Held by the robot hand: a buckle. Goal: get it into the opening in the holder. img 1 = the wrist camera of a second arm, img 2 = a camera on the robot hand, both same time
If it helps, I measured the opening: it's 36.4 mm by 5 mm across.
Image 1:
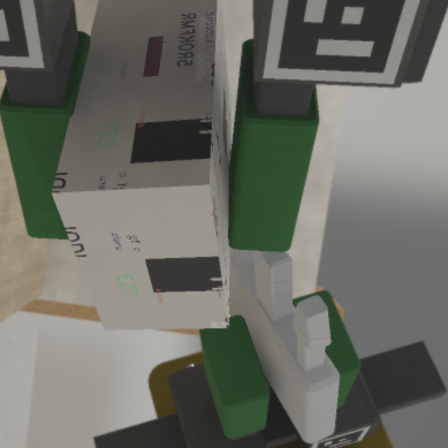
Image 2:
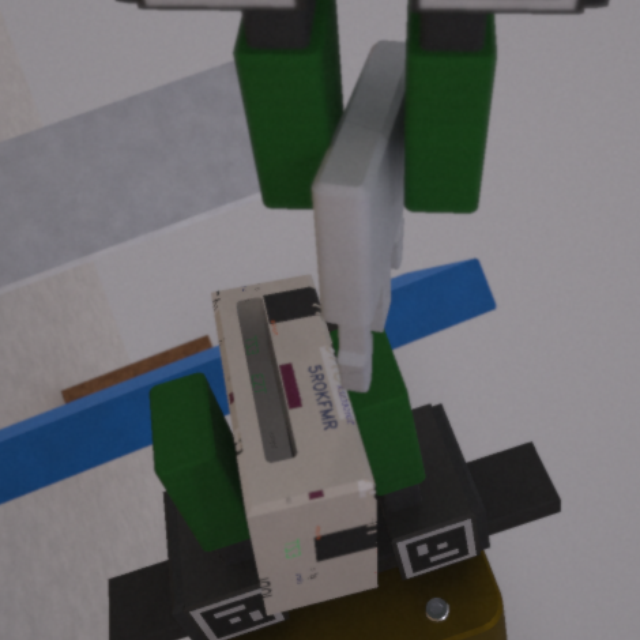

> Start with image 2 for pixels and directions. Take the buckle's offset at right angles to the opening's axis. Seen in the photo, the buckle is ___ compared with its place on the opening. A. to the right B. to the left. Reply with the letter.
A

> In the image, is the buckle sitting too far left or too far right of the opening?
Right

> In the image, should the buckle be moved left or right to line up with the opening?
Left

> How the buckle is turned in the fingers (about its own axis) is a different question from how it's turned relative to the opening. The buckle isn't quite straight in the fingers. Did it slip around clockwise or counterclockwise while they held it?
It slipped around clockwise, 8 degrees.

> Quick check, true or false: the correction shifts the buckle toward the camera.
True

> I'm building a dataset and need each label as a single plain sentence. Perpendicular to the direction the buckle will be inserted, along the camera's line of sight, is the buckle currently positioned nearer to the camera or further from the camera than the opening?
It is positioned further from the camera.

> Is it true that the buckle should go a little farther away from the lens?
No

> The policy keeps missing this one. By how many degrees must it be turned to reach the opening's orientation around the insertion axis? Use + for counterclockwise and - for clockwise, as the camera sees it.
26°

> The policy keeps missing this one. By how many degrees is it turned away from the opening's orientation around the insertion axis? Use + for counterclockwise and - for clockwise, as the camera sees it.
-26°
